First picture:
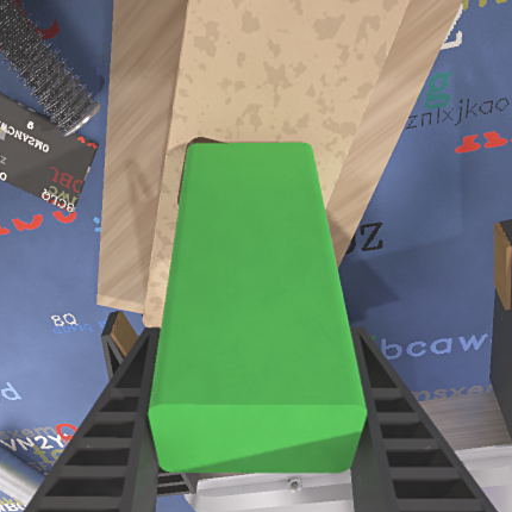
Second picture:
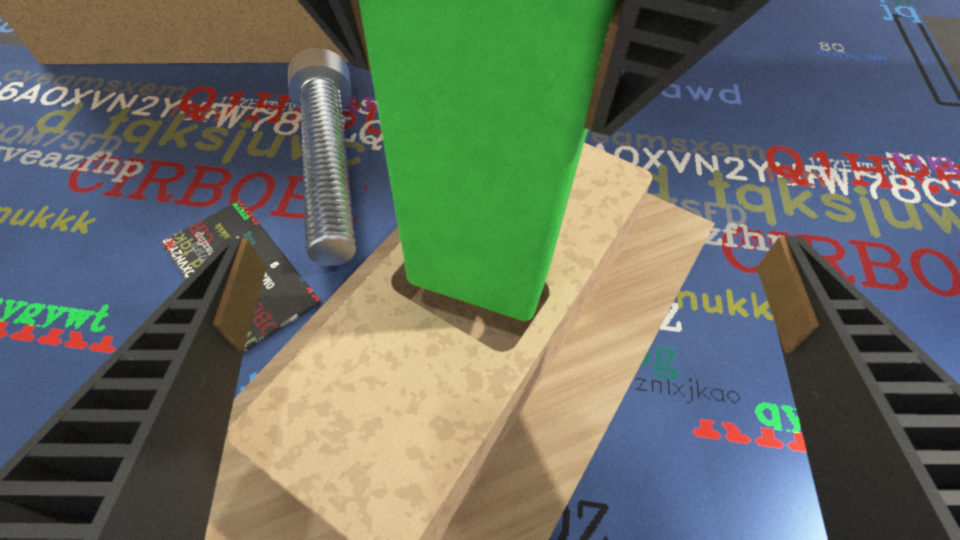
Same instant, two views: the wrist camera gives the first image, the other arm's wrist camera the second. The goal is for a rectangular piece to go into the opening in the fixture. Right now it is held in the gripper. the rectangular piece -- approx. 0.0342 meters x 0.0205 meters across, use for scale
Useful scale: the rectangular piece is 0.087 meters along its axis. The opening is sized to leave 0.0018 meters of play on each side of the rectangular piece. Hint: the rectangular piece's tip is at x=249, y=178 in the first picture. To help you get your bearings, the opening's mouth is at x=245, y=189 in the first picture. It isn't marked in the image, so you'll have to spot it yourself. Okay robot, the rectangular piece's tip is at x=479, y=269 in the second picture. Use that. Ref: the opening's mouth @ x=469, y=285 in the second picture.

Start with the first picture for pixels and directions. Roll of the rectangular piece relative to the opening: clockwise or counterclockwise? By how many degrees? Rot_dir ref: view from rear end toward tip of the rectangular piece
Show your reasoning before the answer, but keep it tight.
Across its tip, its midline runs from x=188, y=179 to x=310, y=177
Matched to the opening, that would run from x=189, y=165 to x=307, y=191
So it's rolled about 14° counterclockwise
Answer: counterclockwise, 14 degrees

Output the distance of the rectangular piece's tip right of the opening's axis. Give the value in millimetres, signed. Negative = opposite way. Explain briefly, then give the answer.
Tip at x=249, y=178, opening at x=245, y=189
Gap along the axis ≈ 2.0 mm
Pushed straight in, it lands at x=249, y=175
Its miss has a component of 3.2 px right
Scale that way ≈ 3.48 px/mm
Offset = 3.2 / 3.48 = 0.9 mm
Answer: 0.9

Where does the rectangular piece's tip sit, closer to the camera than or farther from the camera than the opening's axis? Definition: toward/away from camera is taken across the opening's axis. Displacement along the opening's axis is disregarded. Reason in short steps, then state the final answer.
The first picture: tip at x=249, y=178, opening at x=245, y=189
The second picture: tip at x=479, y=269, opening at x=469, y=285
Let g be the gap along the axis, d the offset away from the first picture's camera, and s the offset to the right in the first picture
s ≈ 0.9 mm
In the first picture it looks -3.0 mm out along the axis: 0.46 g + 0.89 d - 0.01 s = -3.0
In the second picture it looks 4.2 mm out along the axis: 0.53 g - 0.78 d - 0.34 s = 4.2
Solving: g = 2.0 mm, d = -4.4 mm
Answer: closer

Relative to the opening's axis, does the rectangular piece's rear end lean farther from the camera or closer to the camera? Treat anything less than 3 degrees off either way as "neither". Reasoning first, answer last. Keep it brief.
If it were straight, the rectangular piece would be seen about 27° from end-on
It's seen about 29° from end-on
Its rear end leans 29 - 27 = 2° farther from the camera, so its tip points closer to the camera
Answer: neither

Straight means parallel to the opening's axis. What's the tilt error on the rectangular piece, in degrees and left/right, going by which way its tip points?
2° left
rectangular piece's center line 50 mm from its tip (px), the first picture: x=252, y=295
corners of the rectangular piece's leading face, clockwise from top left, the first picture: x=185, y=143, x=314, y=142, x=306, y=210, x=191, y=211
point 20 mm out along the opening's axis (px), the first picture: x=243, y=226
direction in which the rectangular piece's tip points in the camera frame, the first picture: [0.02, -0.74, 0.68]
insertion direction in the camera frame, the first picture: [0.06, -0.71, 0.70]
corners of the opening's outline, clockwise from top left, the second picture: x=438, y=224, x=555, y=287, x=507, y=358, x=384, y=284
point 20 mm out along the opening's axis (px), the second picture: x=469, y=239
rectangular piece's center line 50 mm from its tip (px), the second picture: x=487, y=127
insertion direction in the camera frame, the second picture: [-0.01, 0.56, 0.83]
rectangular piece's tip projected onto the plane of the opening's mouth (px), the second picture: x=479, y=273

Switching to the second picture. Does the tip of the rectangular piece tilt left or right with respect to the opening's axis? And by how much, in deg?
left, 1 degree
